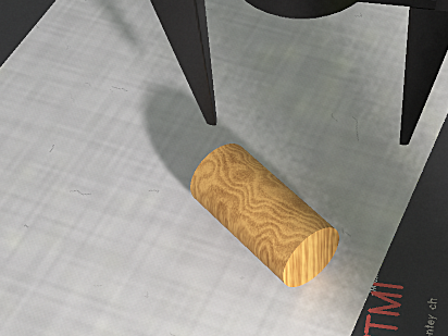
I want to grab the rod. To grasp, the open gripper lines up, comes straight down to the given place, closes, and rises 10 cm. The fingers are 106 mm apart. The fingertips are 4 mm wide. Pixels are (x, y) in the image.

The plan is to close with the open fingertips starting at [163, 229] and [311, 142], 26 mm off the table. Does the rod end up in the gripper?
Yes.
